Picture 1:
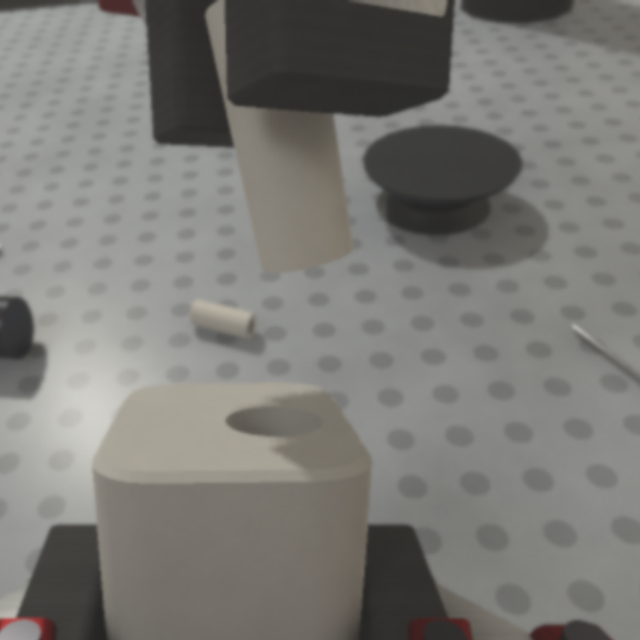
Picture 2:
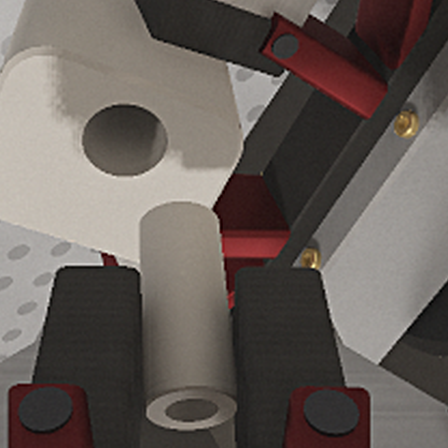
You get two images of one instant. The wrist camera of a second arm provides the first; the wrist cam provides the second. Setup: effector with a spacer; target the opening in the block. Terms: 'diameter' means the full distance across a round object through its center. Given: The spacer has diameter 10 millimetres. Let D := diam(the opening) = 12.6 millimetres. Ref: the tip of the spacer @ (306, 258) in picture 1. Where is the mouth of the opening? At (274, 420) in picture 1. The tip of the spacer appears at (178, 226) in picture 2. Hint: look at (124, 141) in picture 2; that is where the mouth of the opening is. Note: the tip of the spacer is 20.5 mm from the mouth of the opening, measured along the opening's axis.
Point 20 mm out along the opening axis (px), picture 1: (277, 259)
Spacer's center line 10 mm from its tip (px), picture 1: (288, 159)
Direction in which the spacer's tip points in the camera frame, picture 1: [0.24, 0.87, 0.44]
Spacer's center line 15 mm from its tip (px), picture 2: (186, 333)
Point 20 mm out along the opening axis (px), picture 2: (122, 224)
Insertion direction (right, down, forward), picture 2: [-0.03, -0.52, 0.85]
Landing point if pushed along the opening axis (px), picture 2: (172, 142)
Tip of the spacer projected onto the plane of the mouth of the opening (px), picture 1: (300, 437)
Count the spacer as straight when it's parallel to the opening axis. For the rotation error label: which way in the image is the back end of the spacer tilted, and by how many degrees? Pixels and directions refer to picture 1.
Left, 13°
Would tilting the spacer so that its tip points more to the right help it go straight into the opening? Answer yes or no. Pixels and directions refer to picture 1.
no
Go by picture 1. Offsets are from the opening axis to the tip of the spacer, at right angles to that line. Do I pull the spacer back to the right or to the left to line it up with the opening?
left
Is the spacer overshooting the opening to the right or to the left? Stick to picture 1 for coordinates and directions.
right
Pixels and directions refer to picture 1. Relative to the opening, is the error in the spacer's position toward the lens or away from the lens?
Toward the lens
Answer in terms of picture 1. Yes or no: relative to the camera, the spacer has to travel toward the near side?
No
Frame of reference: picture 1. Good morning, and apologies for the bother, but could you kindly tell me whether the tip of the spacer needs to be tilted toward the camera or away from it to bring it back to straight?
Toward
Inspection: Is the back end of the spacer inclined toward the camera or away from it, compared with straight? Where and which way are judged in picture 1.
The back end is inclined 9° toward the camera.
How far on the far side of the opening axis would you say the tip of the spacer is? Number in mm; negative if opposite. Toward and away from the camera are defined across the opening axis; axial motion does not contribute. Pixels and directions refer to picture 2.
0.2
